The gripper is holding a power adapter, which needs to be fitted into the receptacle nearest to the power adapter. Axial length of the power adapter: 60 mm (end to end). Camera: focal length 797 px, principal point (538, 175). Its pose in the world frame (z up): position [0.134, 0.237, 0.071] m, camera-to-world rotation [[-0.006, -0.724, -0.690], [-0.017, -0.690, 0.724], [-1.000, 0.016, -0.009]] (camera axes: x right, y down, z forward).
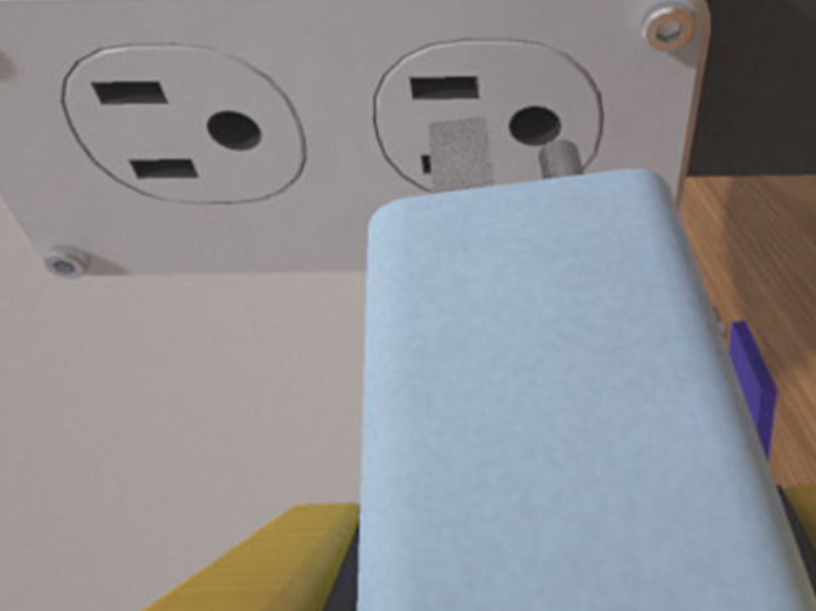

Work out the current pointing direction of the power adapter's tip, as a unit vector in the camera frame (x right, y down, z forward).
[-0.13, -0.69, 0.71]
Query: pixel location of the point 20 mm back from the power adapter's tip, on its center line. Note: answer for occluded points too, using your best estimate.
(529, 294)
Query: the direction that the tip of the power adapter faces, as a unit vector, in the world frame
[0.01, 0.99, 0.11]
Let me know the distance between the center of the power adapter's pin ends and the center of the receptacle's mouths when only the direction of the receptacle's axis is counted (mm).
9.4
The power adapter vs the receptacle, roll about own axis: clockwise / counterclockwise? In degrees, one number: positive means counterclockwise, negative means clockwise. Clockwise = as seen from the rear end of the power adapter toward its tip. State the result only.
3
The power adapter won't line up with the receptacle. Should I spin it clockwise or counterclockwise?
Spin it 3° clockwise.
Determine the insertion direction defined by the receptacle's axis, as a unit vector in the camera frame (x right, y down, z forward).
[-0.02, -0.69, 0.72]
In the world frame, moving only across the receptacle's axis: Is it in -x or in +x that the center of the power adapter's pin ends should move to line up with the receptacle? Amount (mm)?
3.1 mm -x
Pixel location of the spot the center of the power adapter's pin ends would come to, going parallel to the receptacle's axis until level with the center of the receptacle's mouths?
(508, 107)
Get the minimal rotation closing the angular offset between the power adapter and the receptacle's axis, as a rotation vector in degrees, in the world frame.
[-7, 0, 1]
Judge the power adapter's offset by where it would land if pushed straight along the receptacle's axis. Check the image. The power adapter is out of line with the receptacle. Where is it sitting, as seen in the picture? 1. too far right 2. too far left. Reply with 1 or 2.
1
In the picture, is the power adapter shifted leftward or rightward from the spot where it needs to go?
It's shifted rightward.
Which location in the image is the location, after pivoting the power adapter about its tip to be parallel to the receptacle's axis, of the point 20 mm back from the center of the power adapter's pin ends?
(506, 295)
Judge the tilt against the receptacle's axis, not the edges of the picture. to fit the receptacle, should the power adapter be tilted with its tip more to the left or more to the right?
right
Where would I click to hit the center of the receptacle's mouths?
(489, 127)
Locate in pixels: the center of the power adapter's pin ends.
(508, 158)
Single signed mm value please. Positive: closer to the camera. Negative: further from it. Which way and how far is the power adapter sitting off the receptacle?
3.3
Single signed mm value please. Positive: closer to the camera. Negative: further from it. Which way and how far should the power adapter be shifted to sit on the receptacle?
-3.3
